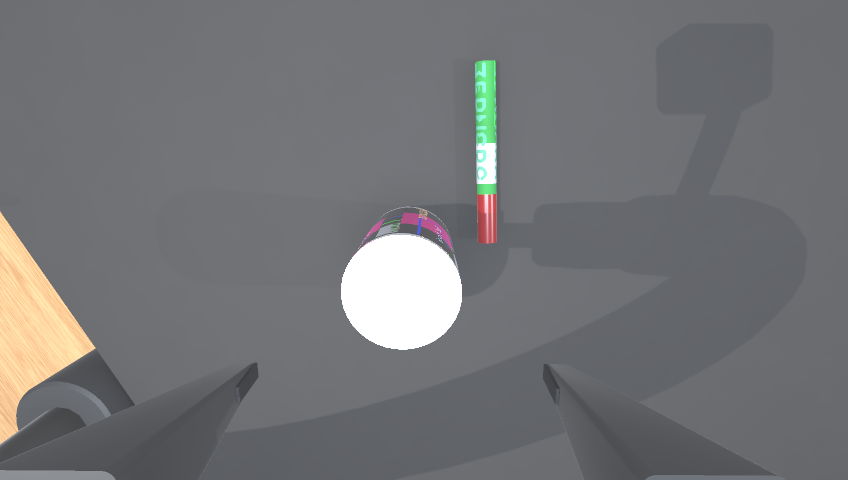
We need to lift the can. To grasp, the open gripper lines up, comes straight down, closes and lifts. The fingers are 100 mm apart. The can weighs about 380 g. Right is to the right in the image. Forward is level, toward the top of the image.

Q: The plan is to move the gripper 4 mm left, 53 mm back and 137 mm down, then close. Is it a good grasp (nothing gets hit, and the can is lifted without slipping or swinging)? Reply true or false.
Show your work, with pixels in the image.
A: Open fingertips: (334, 335) and (480, 336)
Their height above the table: 85 mm
Way in: clear.
The fingers overlap it by 22 mm from their tips.
They meet a corner or a slope.
That's too steep for friction to hold.
Answer: false

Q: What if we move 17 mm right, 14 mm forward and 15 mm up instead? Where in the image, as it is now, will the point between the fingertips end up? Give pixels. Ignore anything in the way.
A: (450, 354)

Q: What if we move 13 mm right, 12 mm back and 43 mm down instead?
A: (435, 343)

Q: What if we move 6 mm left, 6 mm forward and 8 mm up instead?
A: (380, 366)

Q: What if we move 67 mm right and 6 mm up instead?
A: (599, 381)

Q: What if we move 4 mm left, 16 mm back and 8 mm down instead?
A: (391, 397)

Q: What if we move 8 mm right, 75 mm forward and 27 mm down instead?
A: (422, 148)

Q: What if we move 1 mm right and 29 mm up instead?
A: (396, 424)

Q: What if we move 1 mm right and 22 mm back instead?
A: (404, 424)
